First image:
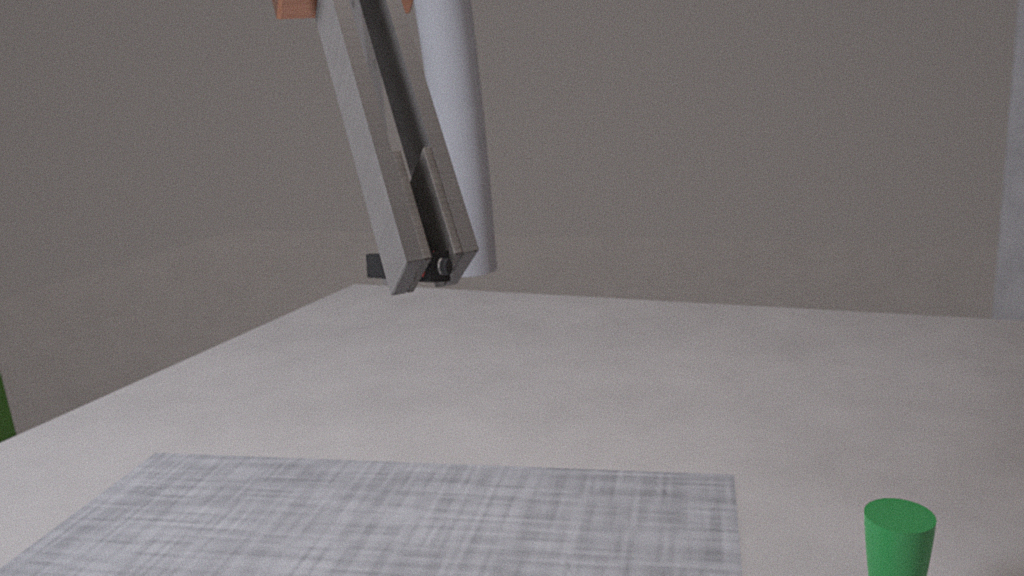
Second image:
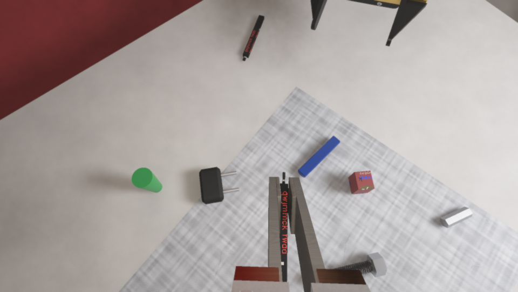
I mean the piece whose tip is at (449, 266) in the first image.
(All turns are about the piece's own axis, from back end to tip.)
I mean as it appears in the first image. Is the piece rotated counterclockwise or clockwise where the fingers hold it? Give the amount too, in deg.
clockwise, 6°

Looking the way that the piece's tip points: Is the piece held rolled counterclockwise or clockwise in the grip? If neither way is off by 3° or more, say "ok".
counterclockwise
